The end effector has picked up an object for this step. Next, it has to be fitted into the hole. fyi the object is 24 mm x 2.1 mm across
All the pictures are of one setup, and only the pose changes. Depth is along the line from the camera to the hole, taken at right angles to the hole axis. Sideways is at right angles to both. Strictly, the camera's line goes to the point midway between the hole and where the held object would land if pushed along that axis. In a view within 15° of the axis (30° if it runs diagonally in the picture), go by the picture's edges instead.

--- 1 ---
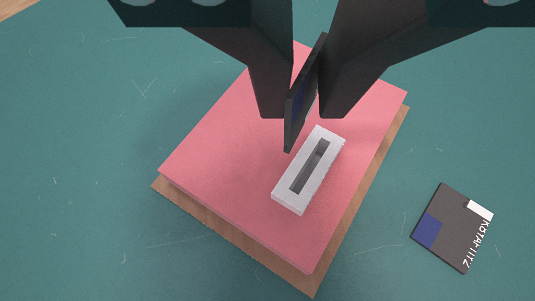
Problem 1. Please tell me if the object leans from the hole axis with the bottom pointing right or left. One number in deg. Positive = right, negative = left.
2

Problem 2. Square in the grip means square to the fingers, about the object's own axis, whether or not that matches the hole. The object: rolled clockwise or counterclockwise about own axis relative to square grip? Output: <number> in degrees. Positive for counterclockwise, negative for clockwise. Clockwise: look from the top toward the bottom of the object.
-26

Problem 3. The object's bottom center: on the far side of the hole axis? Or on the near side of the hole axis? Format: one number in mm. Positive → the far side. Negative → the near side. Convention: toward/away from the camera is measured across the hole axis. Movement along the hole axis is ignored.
7.8

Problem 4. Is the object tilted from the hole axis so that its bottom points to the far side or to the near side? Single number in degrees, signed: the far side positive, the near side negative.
2

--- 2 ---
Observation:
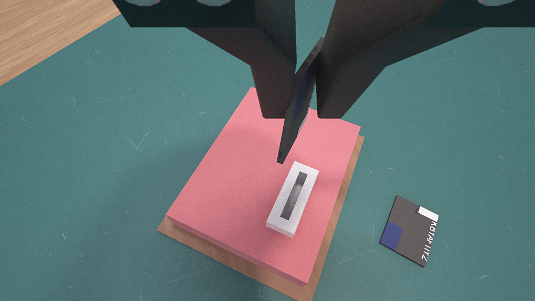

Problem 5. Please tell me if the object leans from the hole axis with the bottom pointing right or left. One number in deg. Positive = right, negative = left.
0

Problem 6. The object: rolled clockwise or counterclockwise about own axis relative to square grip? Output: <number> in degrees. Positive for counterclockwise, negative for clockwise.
-24

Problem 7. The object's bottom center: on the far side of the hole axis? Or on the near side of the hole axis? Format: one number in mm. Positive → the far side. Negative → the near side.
0.0

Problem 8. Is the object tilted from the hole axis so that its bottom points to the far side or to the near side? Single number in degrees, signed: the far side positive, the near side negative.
-10

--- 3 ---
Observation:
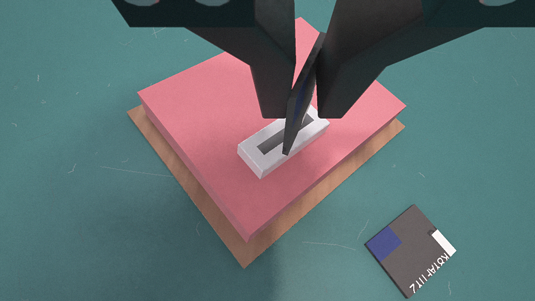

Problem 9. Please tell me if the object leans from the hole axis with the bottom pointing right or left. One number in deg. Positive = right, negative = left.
6

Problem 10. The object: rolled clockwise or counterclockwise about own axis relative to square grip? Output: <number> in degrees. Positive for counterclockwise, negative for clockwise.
-24

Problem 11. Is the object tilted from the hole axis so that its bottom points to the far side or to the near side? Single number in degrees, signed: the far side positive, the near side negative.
6
